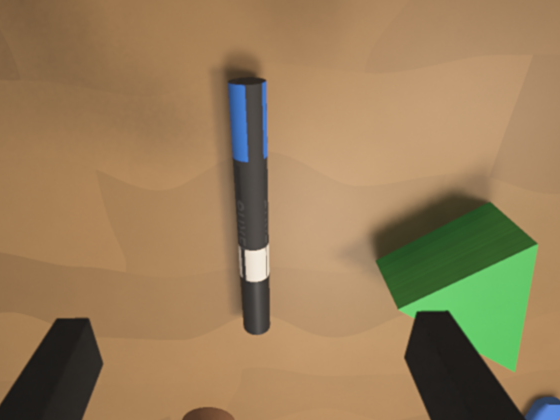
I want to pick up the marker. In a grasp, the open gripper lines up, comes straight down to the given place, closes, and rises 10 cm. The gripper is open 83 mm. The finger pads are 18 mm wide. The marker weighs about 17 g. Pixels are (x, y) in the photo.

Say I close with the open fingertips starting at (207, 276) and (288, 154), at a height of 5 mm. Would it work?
Yes.
